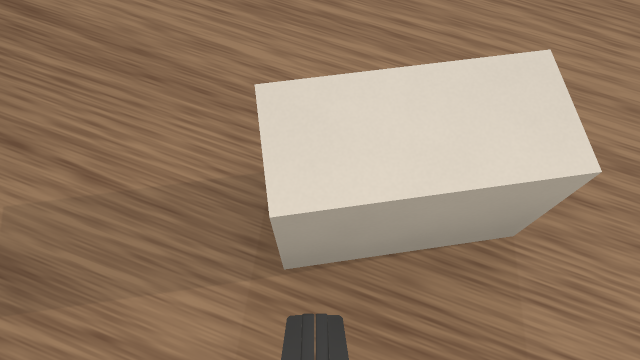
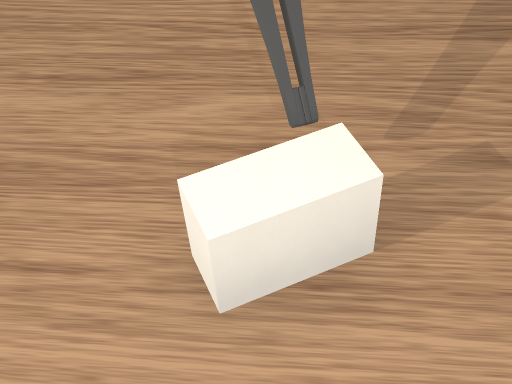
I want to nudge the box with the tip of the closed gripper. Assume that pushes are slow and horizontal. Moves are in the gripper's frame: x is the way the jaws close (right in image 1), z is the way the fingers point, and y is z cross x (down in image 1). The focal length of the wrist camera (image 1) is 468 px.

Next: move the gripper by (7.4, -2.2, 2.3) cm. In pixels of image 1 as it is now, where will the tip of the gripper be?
(625, 185)

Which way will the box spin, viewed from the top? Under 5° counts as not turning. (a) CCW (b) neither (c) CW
b

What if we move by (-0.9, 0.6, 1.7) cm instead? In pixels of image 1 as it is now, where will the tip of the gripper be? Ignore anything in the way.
(279, 297)

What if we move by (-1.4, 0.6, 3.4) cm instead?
(265, 260)

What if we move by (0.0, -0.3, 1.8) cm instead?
(314, 266)

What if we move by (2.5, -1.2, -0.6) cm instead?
(445, 295)
